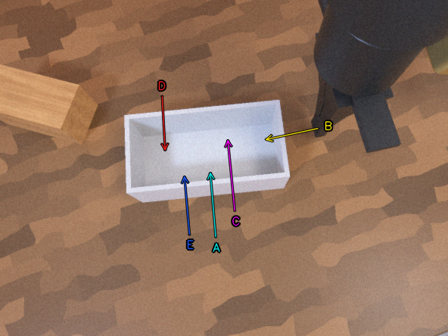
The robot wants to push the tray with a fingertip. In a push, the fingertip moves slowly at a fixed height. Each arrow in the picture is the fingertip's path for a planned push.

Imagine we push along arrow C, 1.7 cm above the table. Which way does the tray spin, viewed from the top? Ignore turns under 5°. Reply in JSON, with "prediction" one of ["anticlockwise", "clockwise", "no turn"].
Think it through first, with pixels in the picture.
The push goes from (234, 210) to (227, 140).
In the picture, it goes mostly up.
The center of mass is at (208, 155).
The push's line passes right of the center of mass.
Pushing up, right of the center of mass, turns it counterclockwise.
Answer: {"prediction": "anticlockwise"}
